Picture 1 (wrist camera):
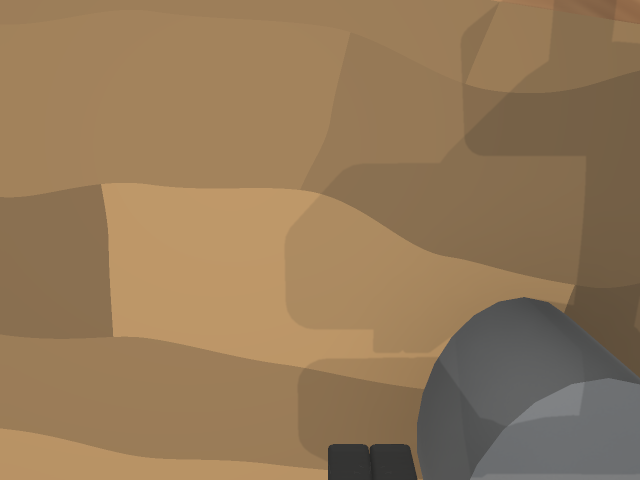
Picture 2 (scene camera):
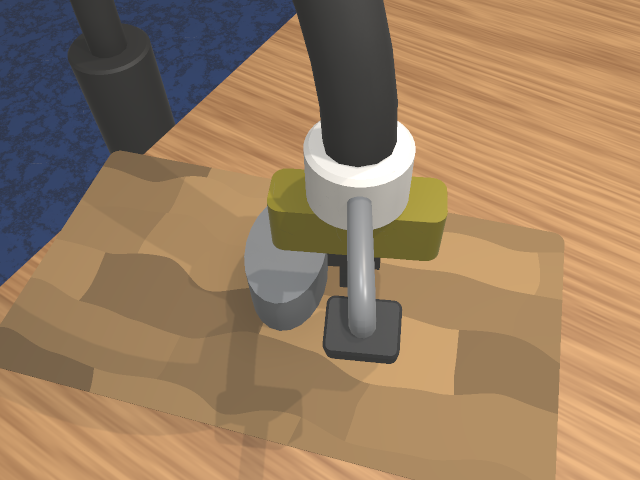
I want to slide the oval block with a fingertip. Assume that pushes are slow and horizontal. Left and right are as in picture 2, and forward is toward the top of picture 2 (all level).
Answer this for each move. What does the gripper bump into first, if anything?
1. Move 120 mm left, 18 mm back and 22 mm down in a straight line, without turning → The oval block
